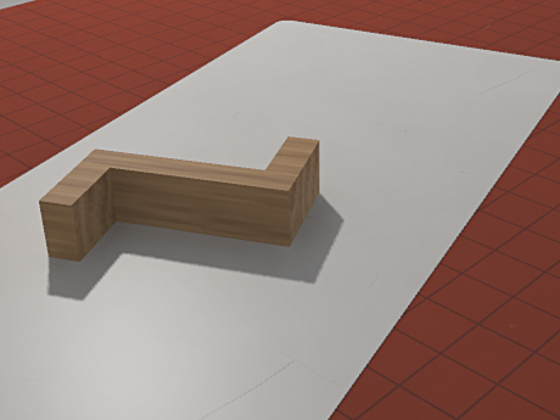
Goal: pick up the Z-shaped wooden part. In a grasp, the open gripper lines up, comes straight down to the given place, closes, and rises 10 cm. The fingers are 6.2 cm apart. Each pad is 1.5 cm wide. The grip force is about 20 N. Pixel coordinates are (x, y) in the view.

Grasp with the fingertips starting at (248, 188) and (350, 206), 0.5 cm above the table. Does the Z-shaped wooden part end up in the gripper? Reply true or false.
true
